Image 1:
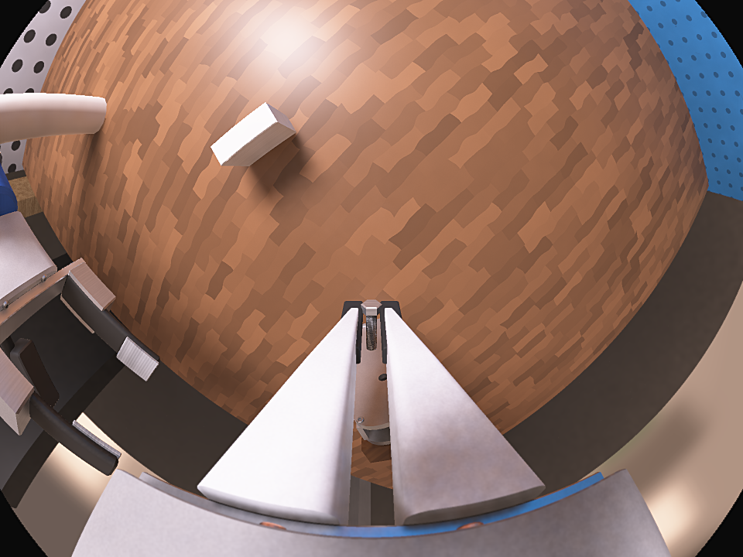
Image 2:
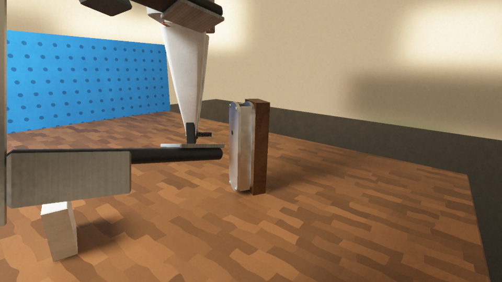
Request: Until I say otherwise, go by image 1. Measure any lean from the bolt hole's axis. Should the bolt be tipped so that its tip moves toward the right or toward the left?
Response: Its tip should move toward the right.
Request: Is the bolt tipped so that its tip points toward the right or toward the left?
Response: Its tip points toward the left.
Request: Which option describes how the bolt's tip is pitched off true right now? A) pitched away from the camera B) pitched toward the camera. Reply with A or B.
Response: A
